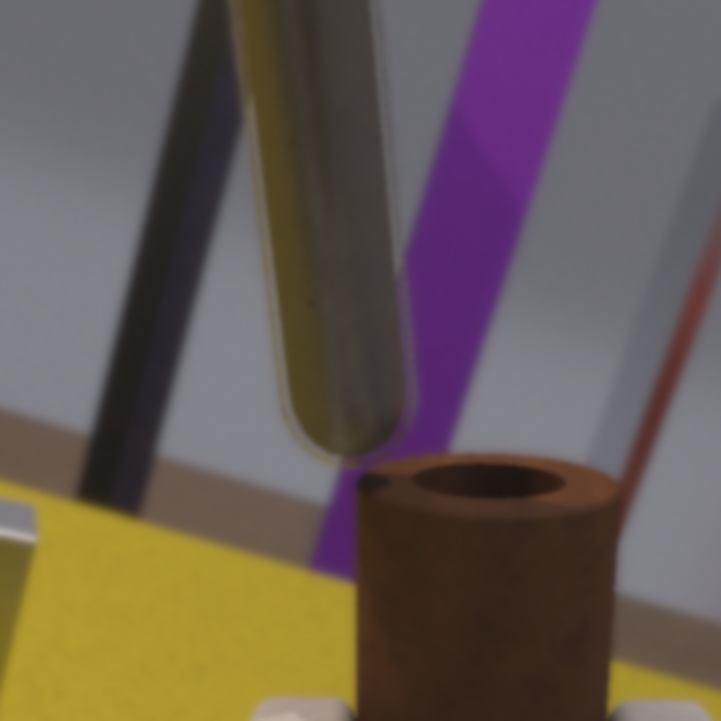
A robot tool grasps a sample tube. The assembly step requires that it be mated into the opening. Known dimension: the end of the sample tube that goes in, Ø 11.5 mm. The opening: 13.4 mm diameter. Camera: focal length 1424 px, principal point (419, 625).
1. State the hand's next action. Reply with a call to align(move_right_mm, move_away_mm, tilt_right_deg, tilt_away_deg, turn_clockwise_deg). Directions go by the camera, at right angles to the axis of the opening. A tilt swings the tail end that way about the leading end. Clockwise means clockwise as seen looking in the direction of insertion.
align(11.5, 1.6, 6, 0, 0)
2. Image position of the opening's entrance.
(488, 479)
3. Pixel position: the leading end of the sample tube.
(355, 464)
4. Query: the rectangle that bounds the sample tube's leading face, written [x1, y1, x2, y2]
[342, 460, 368, 467]
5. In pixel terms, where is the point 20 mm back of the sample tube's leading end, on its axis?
(329, 221)
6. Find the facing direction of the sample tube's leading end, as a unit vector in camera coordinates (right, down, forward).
[0.09, 0.94, 0.33]
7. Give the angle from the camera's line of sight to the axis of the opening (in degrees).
77
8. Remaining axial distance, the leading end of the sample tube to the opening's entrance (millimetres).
1.6 mm
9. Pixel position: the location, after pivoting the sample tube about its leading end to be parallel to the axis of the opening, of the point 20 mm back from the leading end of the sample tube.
(355, 220)
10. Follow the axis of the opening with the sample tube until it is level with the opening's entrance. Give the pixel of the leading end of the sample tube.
(355, 482)
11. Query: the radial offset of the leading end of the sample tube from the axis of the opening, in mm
11.6
